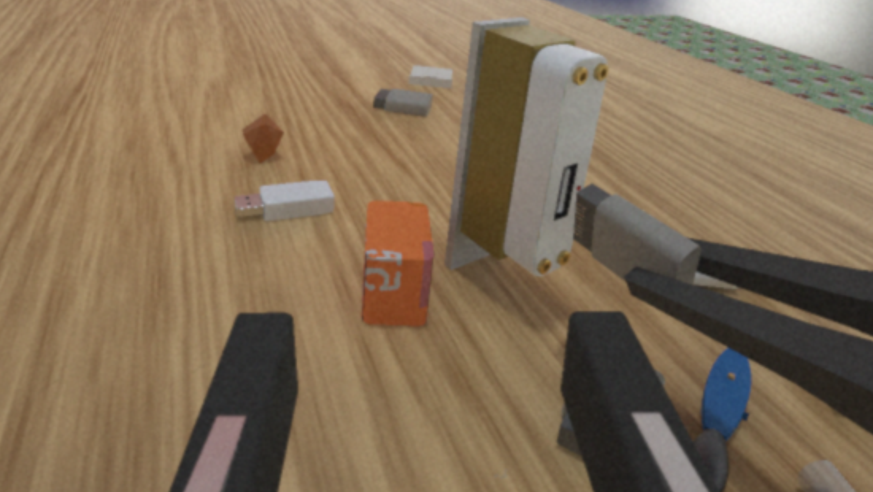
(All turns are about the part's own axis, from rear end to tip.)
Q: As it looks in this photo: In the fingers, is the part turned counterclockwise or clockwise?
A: clockwise
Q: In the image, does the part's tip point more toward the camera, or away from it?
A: away
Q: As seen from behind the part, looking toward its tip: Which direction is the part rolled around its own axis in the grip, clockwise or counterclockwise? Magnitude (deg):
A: 6.0° clockwise
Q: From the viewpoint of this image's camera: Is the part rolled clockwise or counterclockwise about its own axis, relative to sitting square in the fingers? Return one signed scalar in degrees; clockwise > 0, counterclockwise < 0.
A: 6.0
